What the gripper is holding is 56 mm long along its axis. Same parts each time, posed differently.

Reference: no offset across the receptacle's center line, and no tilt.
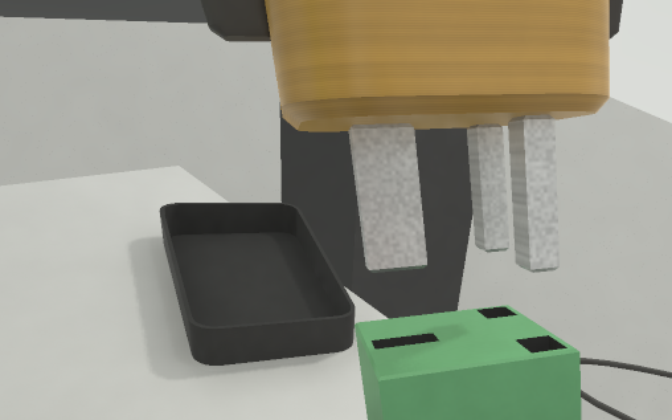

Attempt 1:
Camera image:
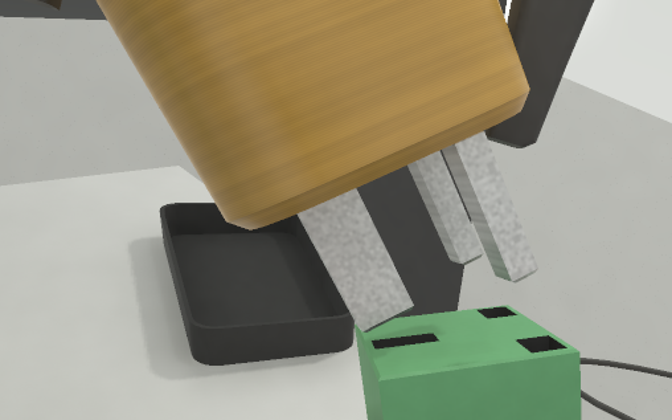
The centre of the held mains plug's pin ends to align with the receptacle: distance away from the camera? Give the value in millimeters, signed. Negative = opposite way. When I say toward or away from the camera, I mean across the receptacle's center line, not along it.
0
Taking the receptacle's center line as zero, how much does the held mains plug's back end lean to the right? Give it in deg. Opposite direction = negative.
-19

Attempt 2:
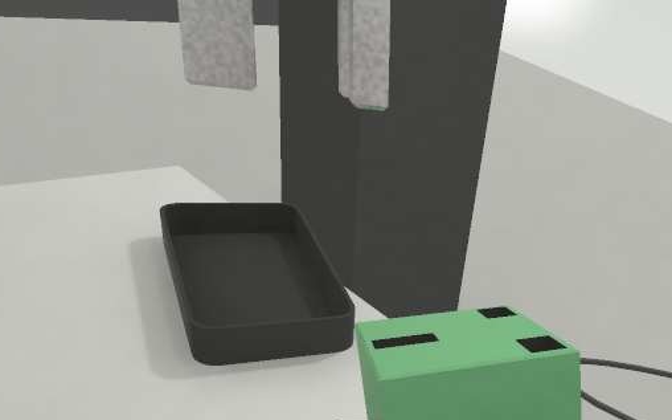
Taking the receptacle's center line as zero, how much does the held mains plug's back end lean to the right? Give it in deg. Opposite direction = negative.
+8

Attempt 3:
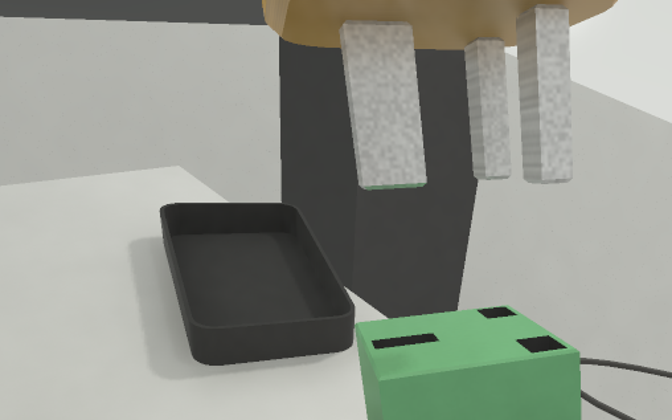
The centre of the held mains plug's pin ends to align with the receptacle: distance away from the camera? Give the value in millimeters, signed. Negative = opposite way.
+4
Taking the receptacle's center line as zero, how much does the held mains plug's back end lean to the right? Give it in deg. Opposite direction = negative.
0

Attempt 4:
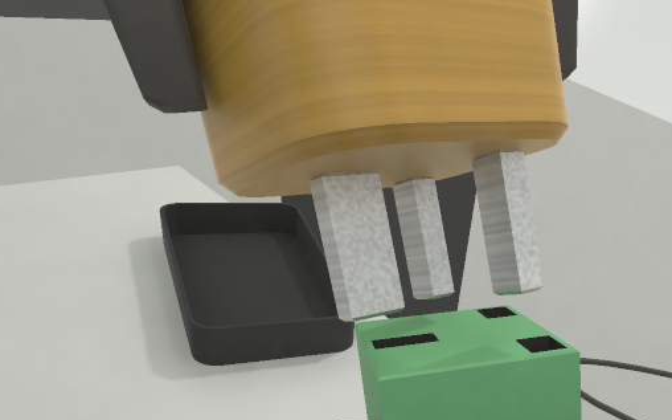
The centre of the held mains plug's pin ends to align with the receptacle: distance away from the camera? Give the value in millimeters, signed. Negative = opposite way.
+1
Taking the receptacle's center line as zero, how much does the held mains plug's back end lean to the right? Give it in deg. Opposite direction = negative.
-5

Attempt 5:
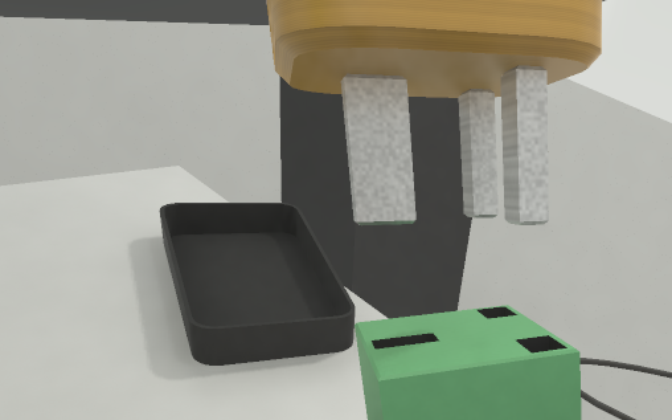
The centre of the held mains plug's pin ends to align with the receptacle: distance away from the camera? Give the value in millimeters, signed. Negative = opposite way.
-2
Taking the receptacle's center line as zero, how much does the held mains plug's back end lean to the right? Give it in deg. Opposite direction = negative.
+2

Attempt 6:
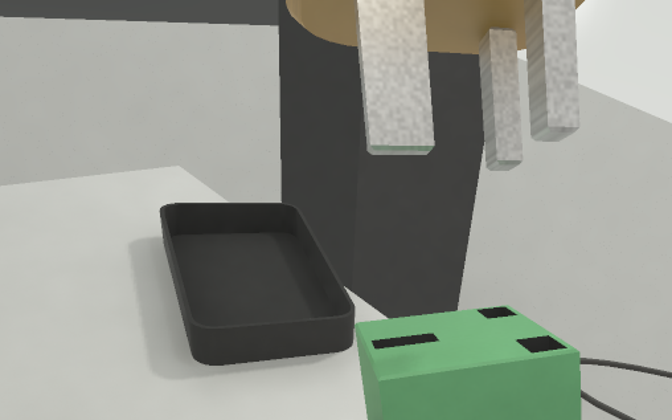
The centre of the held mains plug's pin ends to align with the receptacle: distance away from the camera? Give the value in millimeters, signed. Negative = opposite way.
+3
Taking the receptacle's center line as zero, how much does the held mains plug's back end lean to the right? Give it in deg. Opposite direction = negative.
+1

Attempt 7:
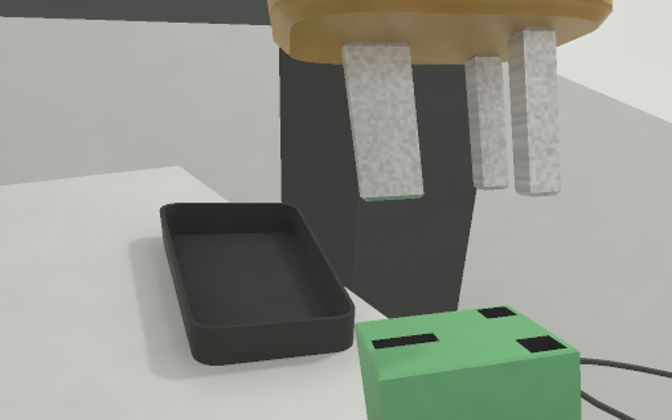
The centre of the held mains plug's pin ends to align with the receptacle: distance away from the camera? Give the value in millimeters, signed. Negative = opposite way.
0
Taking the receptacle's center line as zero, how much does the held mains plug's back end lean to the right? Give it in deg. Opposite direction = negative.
0
